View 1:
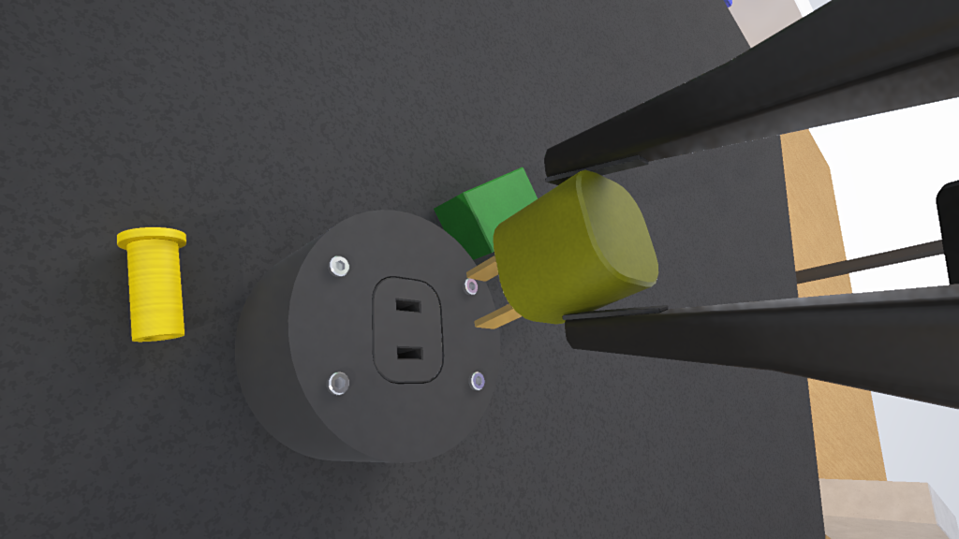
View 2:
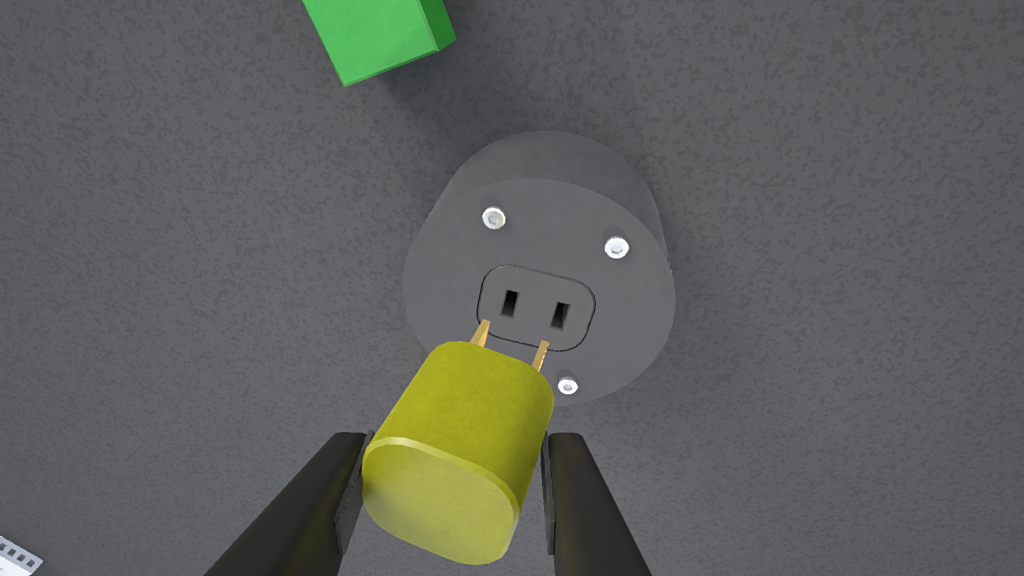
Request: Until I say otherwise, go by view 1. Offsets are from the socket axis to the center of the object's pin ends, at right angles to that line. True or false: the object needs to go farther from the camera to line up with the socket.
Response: False
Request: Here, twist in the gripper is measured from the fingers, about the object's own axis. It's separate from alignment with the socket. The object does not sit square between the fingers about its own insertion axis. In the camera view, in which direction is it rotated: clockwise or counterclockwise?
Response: Clockwise
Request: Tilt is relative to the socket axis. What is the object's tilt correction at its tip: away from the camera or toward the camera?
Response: The tip needs 3° away from the camera.
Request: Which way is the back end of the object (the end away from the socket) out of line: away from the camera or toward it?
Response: Away from the camera
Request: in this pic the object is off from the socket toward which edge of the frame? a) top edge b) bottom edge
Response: a
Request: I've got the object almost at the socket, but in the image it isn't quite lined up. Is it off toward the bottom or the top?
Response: top
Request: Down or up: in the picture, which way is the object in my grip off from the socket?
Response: up
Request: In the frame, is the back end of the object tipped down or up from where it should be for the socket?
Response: up
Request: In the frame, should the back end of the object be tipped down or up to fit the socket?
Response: down
